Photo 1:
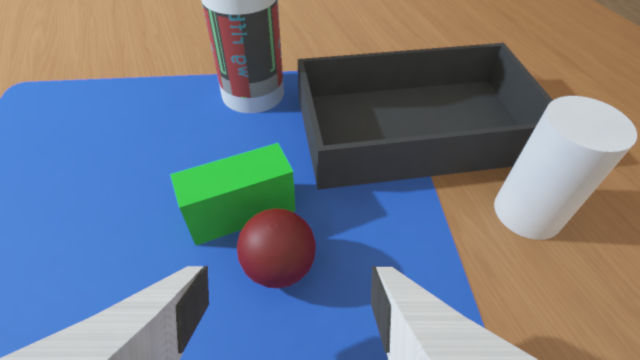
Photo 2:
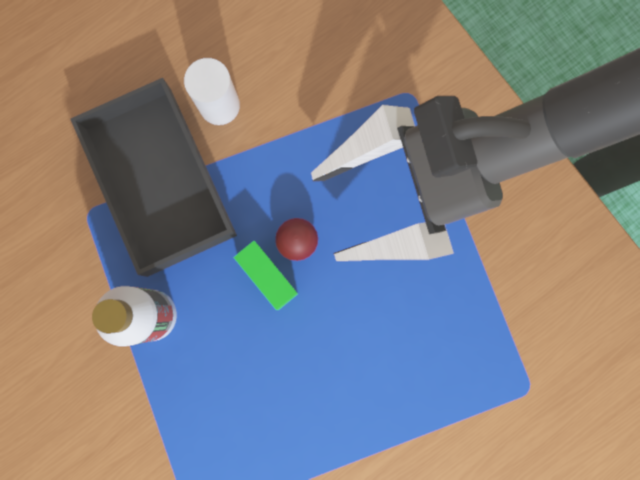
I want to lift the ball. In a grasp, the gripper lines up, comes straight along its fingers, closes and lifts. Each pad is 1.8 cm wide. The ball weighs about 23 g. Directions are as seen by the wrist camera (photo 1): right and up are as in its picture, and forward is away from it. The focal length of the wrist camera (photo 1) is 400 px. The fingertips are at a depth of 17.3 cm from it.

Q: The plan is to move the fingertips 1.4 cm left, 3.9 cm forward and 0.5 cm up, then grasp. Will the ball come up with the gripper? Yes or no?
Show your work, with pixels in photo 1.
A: Open fingertips: [201, 256] and [334, 256]
Their height above the table: 2.1 cm
Way in: clear.
The fingers overlap it by 1.6 cm from their tips.
Width at the pads: 4.0 cm
Once gripped, the pads press on it about 15° from head-on.
Weight: about 23 g
Center of mass: [276, 247]
The pads can hold that.
Answer: Yes

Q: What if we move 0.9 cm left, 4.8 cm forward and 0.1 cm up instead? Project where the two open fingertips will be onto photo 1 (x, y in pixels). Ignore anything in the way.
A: [216, 259] and [343, 259]

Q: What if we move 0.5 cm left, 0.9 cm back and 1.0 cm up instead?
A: [189, 265] and [361, 266]
